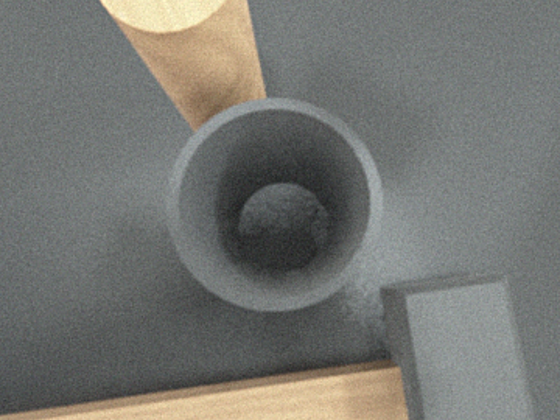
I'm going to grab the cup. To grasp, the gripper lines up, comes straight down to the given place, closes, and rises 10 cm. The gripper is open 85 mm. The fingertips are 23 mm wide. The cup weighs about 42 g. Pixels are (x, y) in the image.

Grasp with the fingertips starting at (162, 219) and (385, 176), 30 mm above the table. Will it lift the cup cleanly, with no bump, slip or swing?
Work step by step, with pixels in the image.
Way in: clear.
The fingers overlap it by 42 mm from their tips.
Width at the pads: 63 mm
Once gripped, the pads press on it head-on.
Weight: about 42 g
Center of mass: (280, 217), 9 mm horizontally from the middle of where it's gripped
The pads can hold that.
Answer: Yes
